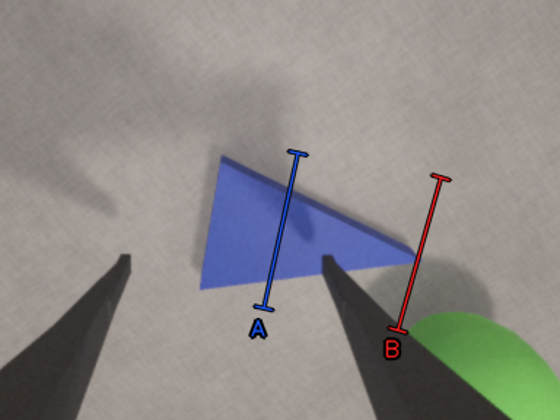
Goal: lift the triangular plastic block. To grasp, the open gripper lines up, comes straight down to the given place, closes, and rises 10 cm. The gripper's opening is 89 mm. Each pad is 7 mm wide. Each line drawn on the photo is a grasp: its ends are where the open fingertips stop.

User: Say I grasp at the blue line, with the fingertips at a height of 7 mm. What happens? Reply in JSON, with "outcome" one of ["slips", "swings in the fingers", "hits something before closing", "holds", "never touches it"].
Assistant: {"outcome": "holds"}
